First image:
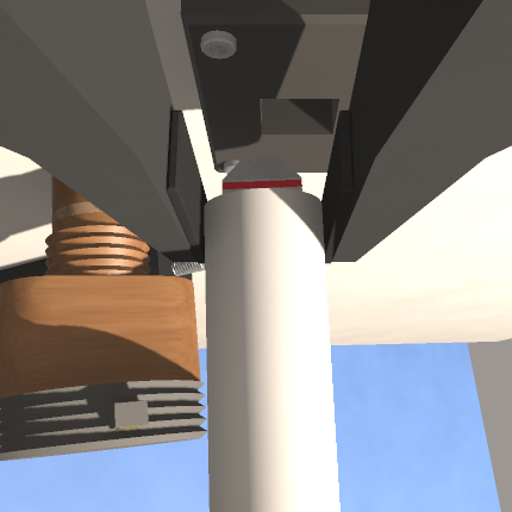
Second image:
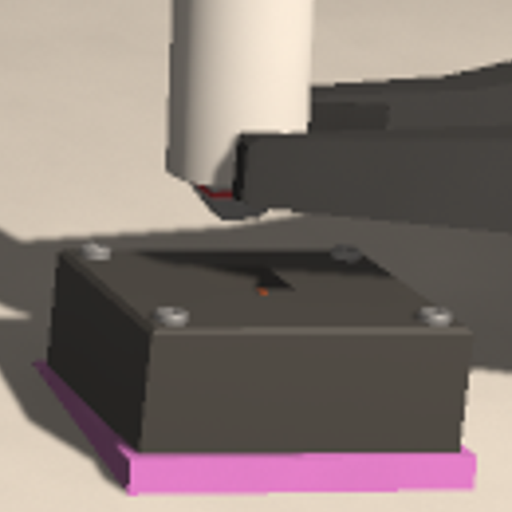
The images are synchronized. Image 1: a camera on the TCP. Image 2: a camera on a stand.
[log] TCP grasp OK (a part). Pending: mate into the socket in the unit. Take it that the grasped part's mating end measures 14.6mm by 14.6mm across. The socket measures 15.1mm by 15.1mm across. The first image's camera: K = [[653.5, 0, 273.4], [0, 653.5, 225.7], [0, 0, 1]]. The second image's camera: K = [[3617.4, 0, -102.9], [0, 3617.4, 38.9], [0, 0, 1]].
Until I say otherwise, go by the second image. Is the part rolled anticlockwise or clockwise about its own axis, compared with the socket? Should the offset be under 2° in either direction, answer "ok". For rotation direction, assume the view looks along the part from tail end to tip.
ok

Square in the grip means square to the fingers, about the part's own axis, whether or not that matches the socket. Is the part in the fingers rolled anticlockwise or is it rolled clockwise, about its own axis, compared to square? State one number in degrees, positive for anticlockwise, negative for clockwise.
0

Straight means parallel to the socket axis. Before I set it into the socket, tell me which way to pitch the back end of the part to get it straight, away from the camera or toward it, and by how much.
Away from the camera by 4°

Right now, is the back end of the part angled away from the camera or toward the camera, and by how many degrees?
Toward the camera, 4 degrees

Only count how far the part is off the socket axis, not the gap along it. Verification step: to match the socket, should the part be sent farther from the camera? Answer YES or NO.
NO

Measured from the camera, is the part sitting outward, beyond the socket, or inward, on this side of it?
Outward

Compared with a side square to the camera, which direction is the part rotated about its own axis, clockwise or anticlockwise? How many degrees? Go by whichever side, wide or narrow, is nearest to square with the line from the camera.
anticlockwise, 22°

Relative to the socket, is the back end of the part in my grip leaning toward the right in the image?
No

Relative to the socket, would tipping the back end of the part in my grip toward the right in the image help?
Yes
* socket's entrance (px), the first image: (298, 117)
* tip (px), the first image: (261, 163)
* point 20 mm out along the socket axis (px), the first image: (299, 211)
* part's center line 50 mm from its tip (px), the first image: (271, 430)
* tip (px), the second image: (233, 213)
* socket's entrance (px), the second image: (242, 277)
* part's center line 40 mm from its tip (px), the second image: (242, 6)
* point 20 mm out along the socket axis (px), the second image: (253, 172)
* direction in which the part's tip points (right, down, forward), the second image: [-0.02, 0.96, 0.27]
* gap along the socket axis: 10.1 mm
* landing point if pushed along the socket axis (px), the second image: (228, 266)
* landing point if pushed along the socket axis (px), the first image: (261, 117)

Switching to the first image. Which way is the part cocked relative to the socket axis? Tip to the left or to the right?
left

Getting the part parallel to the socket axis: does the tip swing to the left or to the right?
right

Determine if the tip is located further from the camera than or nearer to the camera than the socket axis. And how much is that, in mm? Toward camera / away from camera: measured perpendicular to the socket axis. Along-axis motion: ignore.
nearer, 0.1 mm
